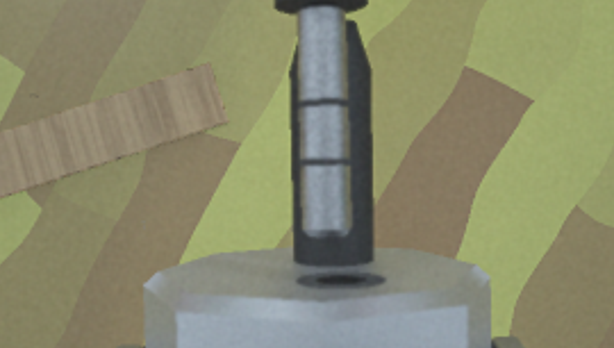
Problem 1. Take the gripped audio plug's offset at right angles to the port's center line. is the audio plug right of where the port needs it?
no

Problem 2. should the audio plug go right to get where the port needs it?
yes

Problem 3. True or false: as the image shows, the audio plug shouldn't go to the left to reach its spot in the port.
True

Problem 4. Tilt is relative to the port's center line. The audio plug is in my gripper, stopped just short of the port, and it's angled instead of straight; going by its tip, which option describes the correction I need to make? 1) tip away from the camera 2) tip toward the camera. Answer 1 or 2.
1
